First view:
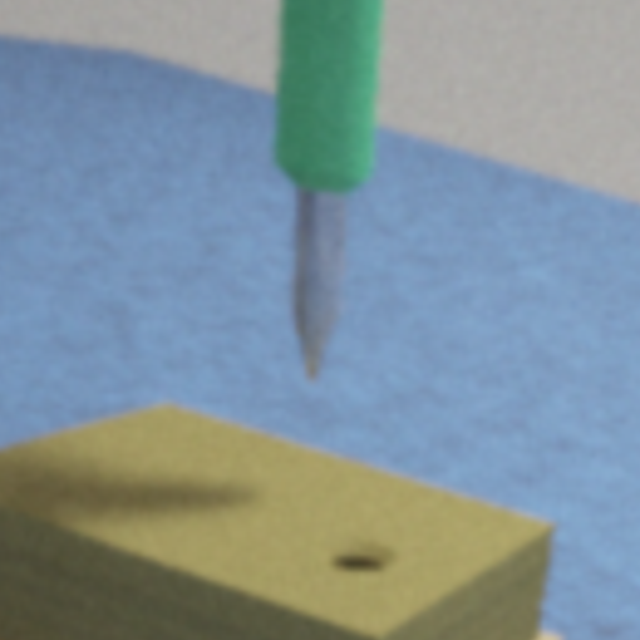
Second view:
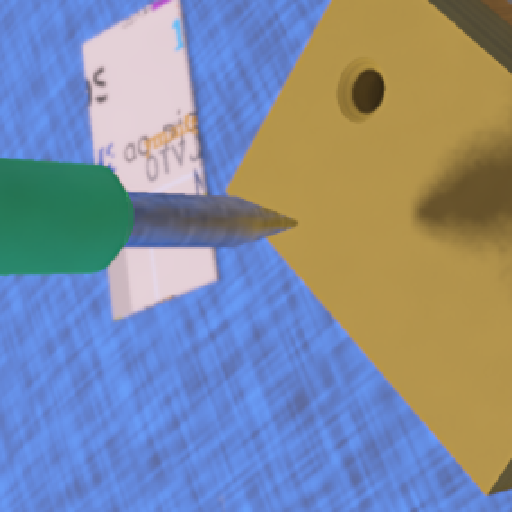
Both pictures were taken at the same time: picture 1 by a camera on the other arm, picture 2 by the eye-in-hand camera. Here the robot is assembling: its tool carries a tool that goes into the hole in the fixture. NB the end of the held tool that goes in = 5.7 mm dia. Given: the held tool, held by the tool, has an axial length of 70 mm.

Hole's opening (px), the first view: [357, 555]
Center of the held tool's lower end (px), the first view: [311, 382]
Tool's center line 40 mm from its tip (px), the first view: [331, 16]
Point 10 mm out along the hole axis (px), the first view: [364, 472]
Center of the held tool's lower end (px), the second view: [295, 223]
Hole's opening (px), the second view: [360, 89]
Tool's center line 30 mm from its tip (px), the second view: [34, 217]
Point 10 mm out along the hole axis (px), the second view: [299, 78]
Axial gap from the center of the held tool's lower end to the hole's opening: 14.2 mm
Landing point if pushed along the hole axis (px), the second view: [384, 227]
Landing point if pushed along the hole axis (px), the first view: [305, 492]
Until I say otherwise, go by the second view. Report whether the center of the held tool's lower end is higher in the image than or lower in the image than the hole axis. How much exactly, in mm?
Lower, 17.3 mm
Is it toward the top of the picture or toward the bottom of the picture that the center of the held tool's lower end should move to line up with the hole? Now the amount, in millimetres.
Up, 17.3 mm
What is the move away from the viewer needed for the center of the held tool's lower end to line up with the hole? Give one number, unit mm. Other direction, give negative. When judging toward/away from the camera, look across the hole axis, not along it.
7.4
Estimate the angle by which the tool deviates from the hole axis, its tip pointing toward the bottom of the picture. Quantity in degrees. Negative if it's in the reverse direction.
-1
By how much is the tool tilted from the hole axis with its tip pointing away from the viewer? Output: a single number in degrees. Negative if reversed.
0
